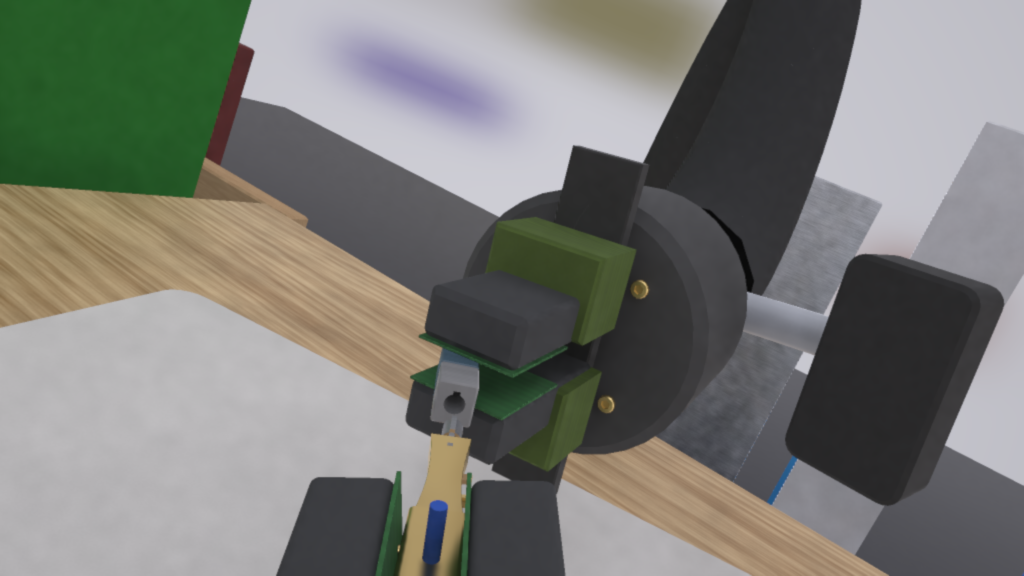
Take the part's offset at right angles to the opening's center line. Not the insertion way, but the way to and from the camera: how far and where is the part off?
1.8 mm too far from the camera

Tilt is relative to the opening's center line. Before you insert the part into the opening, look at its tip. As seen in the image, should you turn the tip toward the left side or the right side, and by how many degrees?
The left side, 3 degrees
